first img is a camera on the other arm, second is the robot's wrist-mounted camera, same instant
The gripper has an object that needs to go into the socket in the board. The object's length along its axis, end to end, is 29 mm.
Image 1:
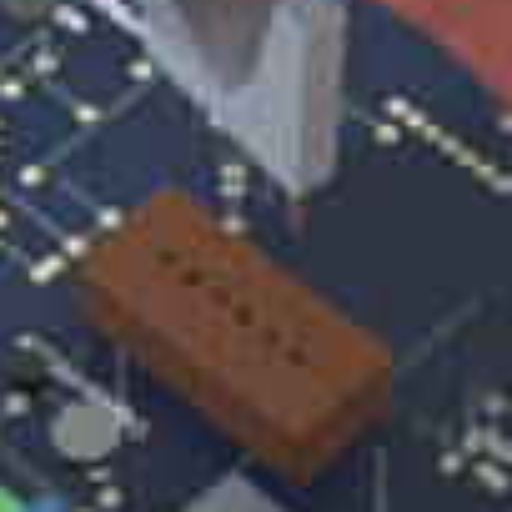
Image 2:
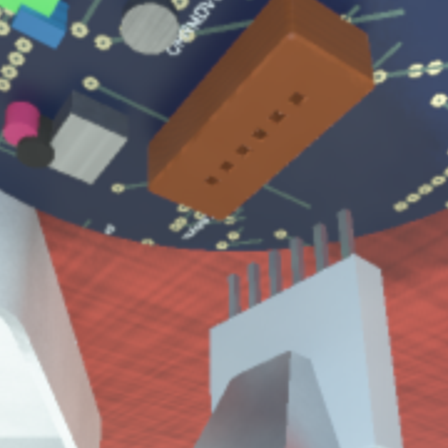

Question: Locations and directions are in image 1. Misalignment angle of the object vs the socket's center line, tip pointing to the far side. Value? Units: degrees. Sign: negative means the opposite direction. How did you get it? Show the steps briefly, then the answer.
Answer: If it were straight, the object would be seen about 41° from end-on
It's seen about 40° from end-on
Its back end leans 41 - 40 = 1° to the near side, so its tip points to the far side
Answer: 1

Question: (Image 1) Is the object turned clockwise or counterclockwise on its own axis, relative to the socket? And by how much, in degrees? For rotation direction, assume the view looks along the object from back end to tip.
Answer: clockwise, 7°

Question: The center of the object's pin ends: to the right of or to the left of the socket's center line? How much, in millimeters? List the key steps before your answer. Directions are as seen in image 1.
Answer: Tip at (236, 167), socket at (233, 306)
Gap along the axis ≈ 16.4 mm
Pushed straight in, it lands at (236, 278)
Its miss has a component of 3.6 px right
Scale that way ≈ 10.19 px/mm
Offset = 3.6 / 10.19 = 0.4 mm
Answer: right, 0.4 mm

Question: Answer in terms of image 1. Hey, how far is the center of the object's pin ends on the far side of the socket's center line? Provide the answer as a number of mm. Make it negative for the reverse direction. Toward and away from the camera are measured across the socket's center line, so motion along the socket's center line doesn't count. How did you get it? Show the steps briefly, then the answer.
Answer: Image 1: tip at (236, 167), socket at (233, 306)
Image 2: tip at (285, 246), socket at (251, 143)
Let g be the gap along the axis, d the offset away from image 1's camera, and s the offset to the right in image 1
s ≈ 0.4 mm
In image 1 it looks 12.8 mm out along the axis: 0.62 g + 0.79 d = 12.8
In image 2 it looks 3.4 mm across the axis (right is positive): 1.0 d + 0.06 s = 3.4
Solving: g = 16.3 mm, d = 3.4 mm
Answer: 3.4
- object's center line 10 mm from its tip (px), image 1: (239, 94)
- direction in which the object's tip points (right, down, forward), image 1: [0.00, 0.44, 0.90]
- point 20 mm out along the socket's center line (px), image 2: (257, 273)
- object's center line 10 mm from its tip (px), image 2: (289, 320)
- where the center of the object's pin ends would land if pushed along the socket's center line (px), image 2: (277, 142)
